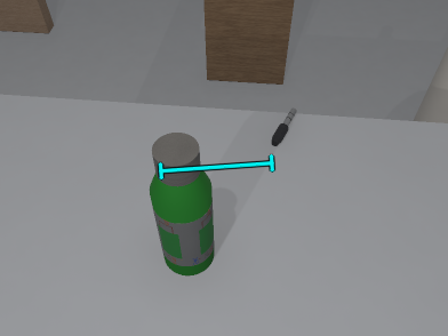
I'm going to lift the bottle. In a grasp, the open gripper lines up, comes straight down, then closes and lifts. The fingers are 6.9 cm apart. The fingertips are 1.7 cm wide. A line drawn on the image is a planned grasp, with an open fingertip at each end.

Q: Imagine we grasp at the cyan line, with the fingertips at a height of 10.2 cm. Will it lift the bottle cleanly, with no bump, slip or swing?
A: No.
